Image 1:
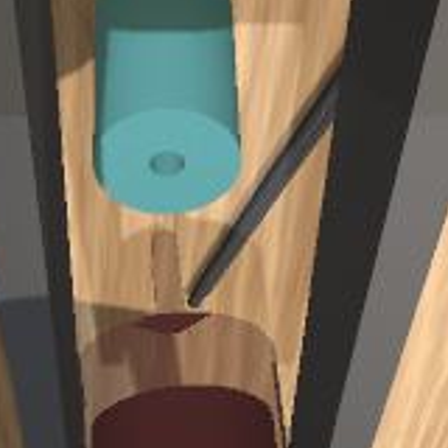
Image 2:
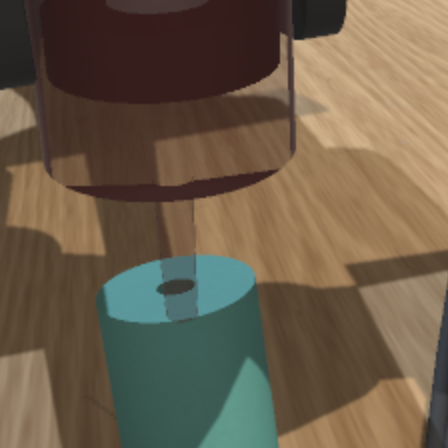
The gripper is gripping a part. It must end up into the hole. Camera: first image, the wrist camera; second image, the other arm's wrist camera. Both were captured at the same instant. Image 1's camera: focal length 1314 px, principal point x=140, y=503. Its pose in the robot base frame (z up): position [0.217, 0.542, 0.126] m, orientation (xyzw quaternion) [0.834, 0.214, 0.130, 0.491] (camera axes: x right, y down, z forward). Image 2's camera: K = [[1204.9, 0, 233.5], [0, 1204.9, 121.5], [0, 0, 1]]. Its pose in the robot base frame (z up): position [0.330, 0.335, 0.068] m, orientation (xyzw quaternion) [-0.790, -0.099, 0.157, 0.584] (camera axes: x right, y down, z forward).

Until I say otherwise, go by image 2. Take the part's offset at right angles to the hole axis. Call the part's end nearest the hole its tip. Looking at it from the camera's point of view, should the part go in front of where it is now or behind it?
behind
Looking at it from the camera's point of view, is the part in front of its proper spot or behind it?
front
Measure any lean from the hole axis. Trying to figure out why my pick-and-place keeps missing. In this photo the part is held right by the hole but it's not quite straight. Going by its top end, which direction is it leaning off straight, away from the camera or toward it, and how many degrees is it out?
Toward the camera, 6°
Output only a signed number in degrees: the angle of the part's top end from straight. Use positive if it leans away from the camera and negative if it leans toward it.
-6
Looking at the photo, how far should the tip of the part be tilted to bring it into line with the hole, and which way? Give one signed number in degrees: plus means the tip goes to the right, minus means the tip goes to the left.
4°
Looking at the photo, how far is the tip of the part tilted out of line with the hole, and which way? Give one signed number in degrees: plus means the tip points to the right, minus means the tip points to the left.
-4°
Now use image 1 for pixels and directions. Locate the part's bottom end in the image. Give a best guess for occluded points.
x=163, y=236
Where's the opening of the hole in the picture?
x=167, y=164
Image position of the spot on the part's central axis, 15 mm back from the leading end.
x=173, y=342
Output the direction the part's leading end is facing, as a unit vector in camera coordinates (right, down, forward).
[-0.07, -0.92, 0.38]
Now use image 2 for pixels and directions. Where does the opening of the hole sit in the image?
x=175, y=286
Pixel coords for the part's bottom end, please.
x=182, y=314
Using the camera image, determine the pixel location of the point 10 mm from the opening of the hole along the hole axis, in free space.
x=161, y=199
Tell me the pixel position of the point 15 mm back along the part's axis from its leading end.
x=172, y=175
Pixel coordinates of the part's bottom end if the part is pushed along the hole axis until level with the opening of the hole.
x=184, y=329
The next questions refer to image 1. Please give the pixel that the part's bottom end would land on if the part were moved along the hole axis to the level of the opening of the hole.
x=163, y=226
